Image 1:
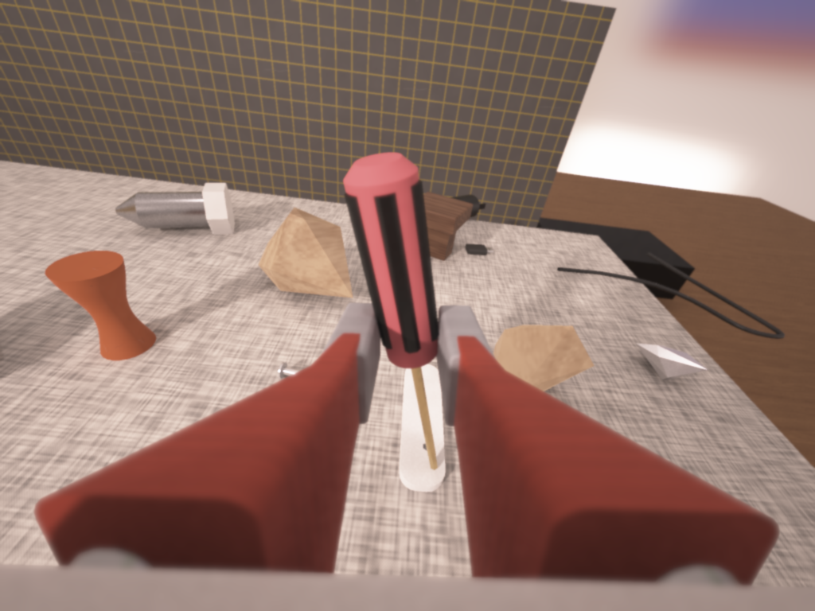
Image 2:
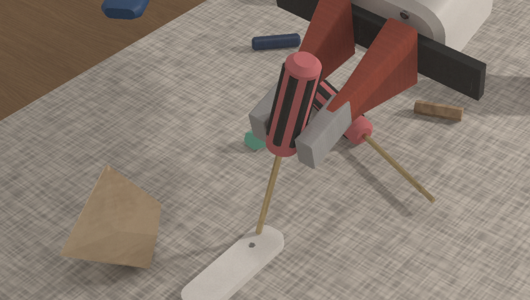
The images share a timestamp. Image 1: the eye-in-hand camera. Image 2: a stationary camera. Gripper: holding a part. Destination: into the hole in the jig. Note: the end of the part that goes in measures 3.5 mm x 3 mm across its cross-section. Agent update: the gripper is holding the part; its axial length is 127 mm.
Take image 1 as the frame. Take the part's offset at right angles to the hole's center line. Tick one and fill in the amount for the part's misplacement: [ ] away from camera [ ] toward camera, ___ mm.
Toward camera, 8.0 mm
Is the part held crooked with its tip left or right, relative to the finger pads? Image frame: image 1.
Right
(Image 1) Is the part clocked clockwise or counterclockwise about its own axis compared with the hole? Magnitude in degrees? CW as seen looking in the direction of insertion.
Unclear from this view: probably between 23° clockwise and 11° counterclockwise. I'd look again from closer, or from another side.
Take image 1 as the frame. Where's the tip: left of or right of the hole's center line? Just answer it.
Right
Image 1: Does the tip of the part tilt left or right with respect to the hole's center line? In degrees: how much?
14° right
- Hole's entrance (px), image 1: (427, 446)
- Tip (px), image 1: (434, 466)
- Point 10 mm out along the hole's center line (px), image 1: (430, 434)
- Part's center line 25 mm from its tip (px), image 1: (428, 433)
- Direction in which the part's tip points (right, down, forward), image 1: [0.14, 0.80, 0.59]
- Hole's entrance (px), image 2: (251, 245)
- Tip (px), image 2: (258, 232)
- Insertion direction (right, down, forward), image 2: [0.02, 0.78, 0.62]
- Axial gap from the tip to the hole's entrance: 0.5 mm
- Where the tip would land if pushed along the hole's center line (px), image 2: (258, 233)
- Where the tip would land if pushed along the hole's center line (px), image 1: (433, 467)
